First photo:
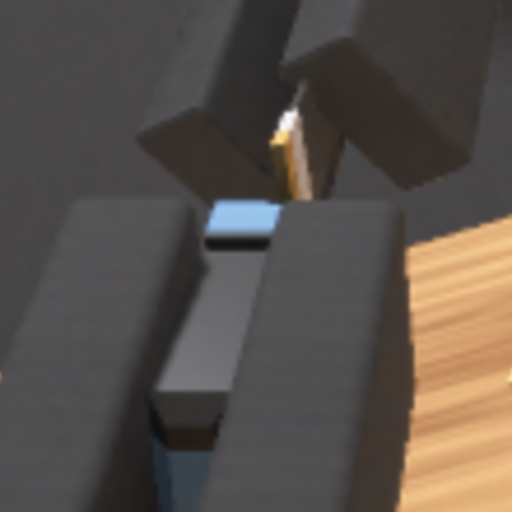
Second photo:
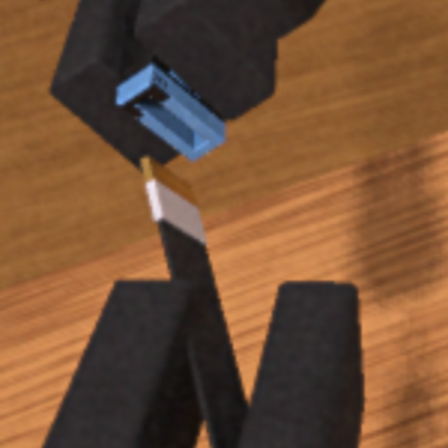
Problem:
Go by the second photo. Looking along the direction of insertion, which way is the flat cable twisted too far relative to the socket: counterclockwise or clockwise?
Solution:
clockwise

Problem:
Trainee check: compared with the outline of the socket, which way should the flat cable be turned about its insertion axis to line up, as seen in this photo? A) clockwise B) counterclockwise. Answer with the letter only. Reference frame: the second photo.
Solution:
B

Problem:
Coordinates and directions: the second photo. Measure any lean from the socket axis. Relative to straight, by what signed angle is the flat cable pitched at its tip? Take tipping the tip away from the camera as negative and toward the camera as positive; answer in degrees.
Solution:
+8°

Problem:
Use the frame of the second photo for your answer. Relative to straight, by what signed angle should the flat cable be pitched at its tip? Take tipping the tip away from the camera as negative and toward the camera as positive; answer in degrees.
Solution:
-8°

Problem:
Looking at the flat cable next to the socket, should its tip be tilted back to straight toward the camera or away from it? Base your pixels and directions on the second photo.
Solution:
Its tip should be tilted back away from the camera.

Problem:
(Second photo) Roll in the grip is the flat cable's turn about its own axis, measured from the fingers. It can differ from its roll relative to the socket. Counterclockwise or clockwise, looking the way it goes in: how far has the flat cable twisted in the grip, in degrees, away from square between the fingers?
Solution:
counterclockwise, 22 degrees

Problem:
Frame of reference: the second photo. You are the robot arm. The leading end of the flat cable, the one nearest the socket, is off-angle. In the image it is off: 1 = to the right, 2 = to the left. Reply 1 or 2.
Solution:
2

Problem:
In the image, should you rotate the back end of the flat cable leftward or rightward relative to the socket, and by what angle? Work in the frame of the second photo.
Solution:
Leftward, 13°
